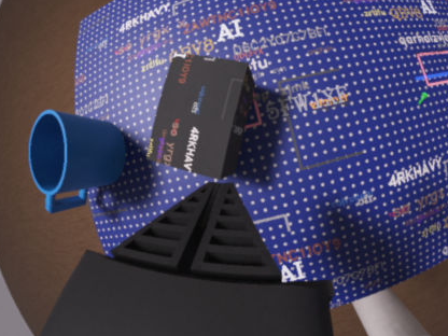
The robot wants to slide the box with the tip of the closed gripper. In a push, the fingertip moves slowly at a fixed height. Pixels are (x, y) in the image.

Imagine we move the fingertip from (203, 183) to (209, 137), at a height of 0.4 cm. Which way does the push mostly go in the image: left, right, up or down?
up

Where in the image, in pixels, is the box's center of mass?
(205, 117)

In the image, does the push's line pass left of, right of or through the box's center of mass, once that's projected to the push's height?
Through it

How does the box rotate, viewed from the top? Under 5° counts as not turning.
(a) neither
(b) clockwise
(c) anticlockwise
a
